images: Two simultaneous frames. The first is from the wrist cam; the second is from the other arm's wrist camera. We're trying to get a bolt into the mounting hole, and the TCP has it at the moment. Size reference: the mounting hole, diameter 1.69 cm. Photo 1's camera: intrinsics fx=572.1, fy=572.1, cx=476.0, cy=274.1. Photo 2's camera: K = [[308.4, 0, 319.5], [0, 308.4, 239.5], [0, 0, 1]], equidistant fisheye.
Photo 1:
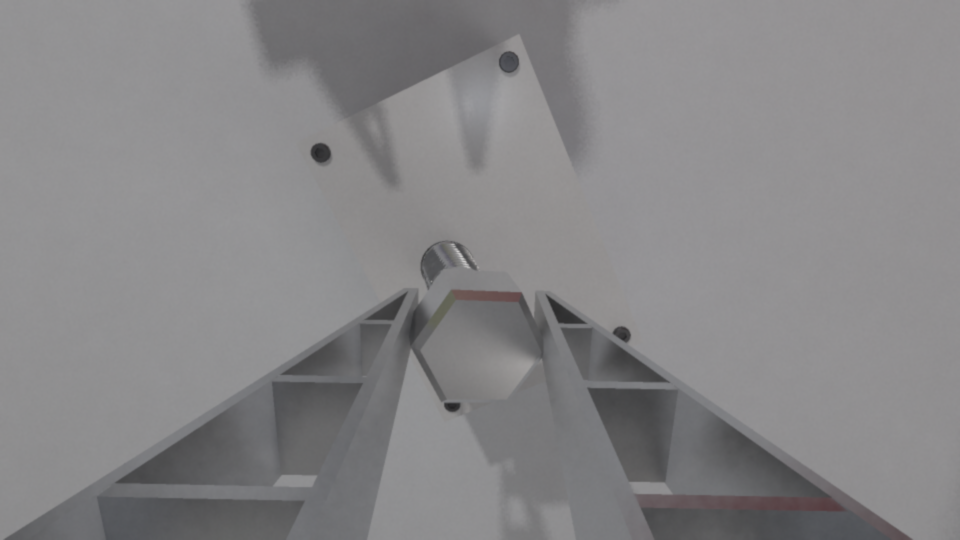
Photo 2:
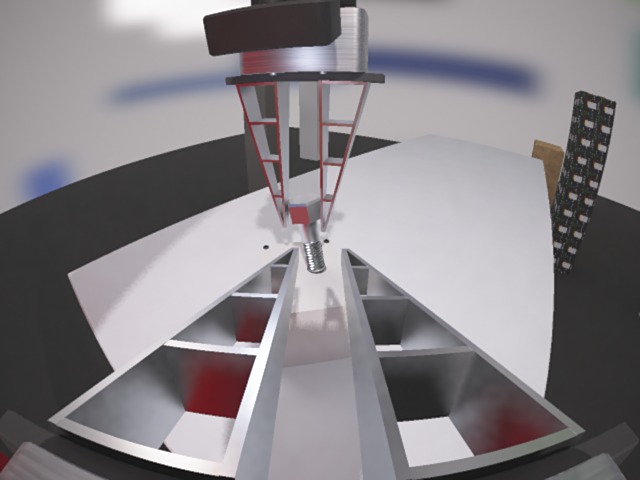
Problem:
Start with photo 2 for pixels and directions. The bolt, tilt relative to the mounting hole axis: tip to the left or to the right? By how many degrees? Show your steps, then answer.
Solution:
Tip at [316, 267]
50 mm back along its center line: [305, 213]
If it were straight, that would be at [316, 213]
The difference has a component of 10.5 px to the left
At about 1.29 px/mm, that's 10.5 / 1.29 = 8.1 mm
Its rear end leans asin(8.1 / 50) = 9° that way, so its tip points to the right
Answer: right, 9°
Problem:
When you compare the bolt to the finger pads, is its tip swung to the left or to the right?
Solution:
right
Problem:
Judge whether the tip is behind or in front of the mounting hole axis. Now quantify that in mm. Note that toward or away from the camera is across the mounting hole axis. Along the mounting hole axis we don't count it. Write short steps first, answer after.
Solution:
Photo 2: tip at [316, 267], mounting hole at [316, 268]
Photo 1: tip at [447, 265], mounting hole at [447, 267]
Let g be the gap along the axis, d the offset away from photo 2's camera, and s the offset to the right in photo 2
s ≈ -0.2 mm
In photo 2 it looks 0.6 mm out along the axis: 0.83 g + 0.56 d = 0.6
In photo 1 it looks -0.5 mm out along the axis: 0.28 g + 0.87 d + 0.4 s = -0.5
Solving: g = 1.3 mm, d = -0.9 mm
Answer: in front, 0.9 mm
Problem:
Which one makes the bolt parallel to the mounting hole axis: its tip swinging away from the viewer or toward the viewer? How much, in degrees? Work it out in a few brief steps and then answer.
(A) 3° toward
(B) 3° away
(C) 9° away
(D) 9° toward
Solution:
If it were straight, the bolt would be seen about 56° from end-on
It's seen about 59° from end-on
Its rear end leans 59 - 56 = 3° away from the viewer, so its tip points toward the viewer
Answer: B
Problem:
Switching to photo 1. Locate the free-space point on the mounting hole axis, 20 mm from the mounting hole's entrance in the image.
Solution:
[443, 287]
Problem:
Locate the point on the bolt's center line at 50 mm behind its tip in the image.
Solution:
[472, 328]
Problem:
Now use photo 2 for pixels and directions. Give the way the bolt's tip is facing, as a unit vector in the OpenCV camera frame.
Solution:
[0.16, 0.88, 0.44]
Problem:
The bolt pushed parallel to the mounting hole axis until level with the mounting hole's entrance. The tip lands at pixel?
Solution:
[316, 268]
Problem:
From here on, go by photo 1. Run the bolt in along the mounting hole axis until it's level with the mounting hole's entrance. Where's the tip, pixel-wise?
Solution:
[447, 264]
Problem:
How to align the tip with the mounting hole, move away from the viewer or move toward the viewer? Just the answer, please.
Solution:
away
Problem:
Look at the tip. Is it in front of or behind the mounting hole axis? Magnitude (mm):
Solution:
in front, 0.9 mm
